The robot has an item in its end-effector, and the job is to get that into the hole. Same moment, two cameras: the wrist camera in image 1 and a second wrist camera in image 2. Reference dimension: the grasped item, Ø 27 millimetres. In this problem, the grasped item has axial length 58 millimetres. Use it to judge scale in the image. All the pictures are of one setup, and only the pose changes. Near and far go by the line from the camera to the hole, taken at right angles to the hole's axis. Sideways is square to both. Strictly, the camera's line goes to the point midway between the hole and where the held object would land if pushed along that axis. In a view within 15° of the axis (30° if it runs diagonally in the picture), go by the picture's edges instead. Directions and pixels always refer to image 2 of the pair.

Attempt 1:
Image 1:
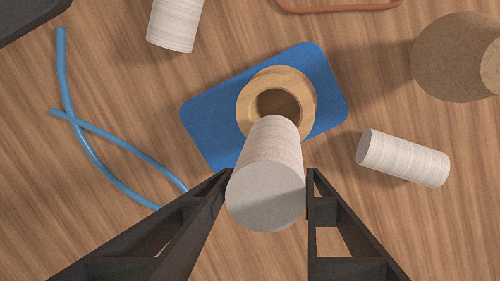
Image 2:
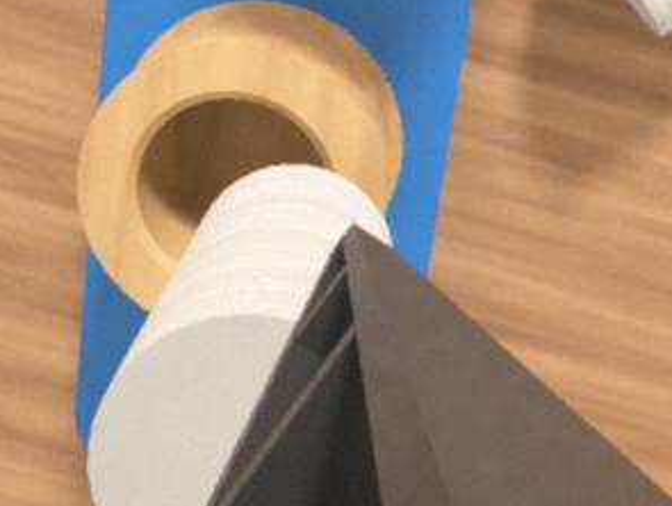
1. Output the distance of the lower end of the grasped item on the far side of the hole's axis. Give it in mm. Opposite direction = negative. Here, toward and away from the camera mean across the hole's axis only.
2
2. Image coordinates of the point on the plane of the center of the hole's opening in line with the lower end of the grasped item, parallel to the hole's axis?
(301, 238)

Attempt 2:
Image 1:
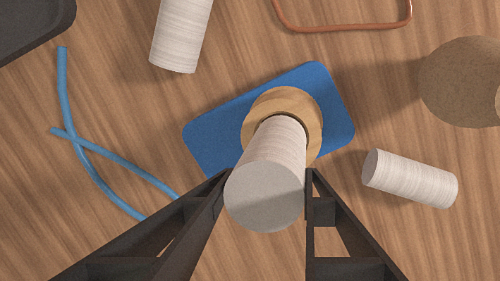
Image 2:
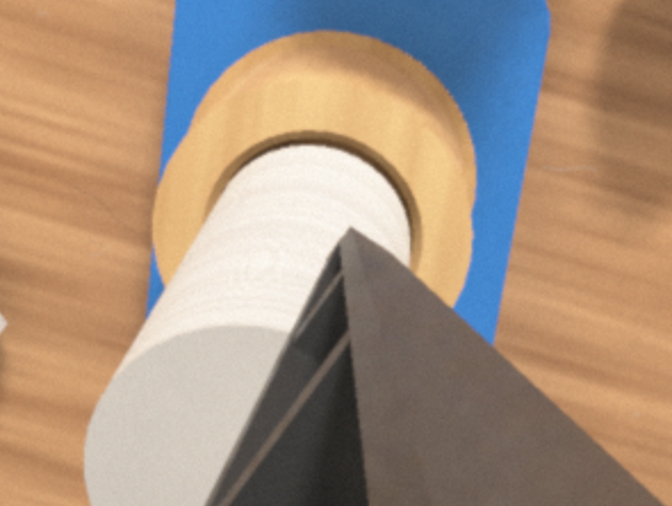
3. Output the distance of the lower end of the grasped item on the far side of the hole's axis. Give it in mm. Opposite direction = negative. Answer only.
0
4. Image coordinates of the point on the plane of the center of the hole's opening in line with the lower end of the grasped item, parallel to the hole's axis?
(312, 236)

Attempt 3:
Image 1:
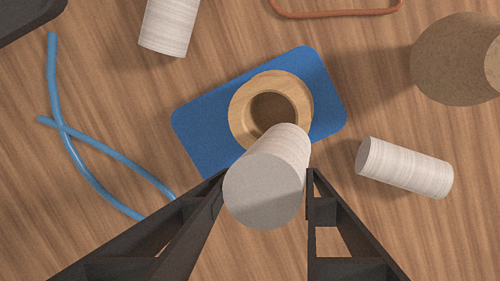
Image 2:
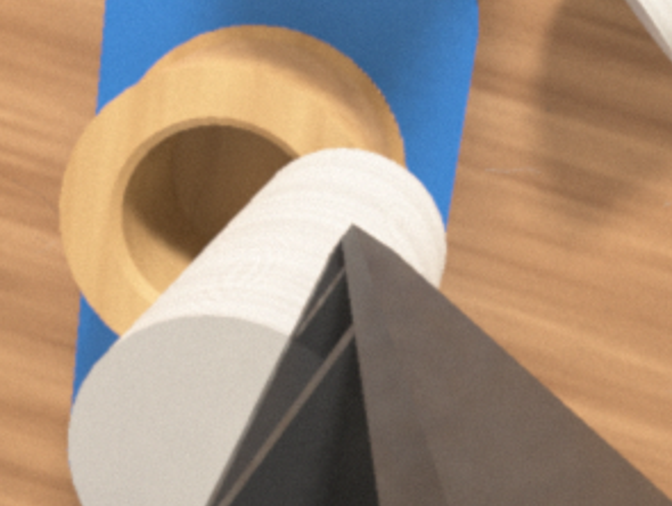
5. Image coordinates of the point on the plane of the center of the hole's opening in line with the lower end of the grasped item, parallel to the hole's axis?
(348, 242)
